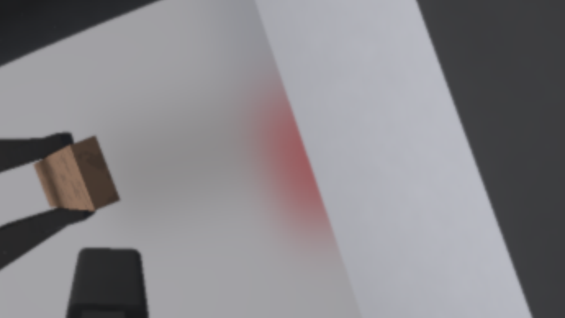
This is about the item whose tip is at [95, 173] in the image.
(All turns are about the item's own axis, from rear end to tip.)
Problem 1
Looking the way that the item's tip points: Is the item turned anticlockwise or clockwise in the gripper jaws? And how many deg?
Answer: 4° clockwise
